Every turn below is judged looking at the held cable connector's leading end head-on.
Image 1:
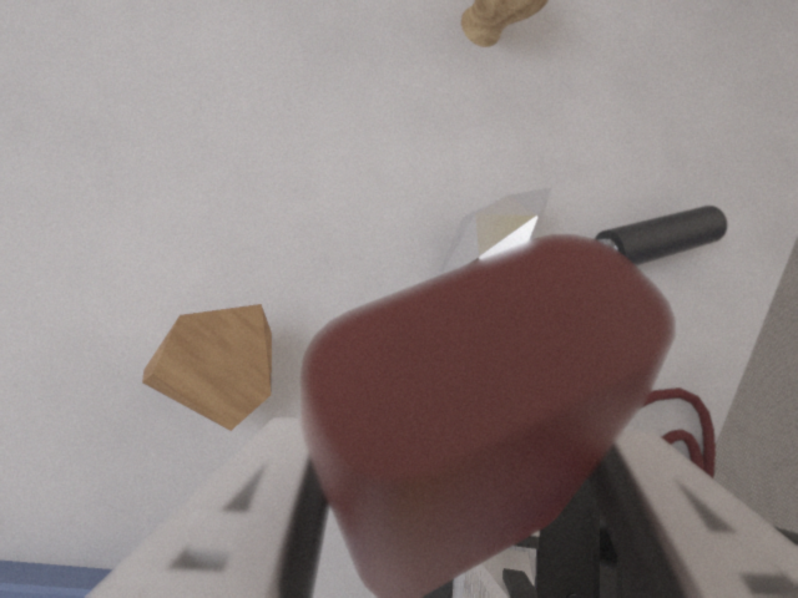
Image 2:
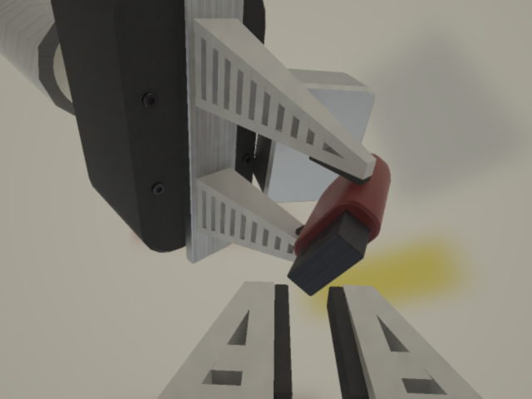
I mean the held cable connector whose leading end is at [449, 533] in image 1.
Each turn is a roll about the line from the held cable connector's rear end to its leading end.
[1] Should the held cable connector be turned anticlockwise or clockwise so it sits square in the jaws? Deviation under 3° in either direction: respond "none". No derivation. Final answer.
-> anticlockwise
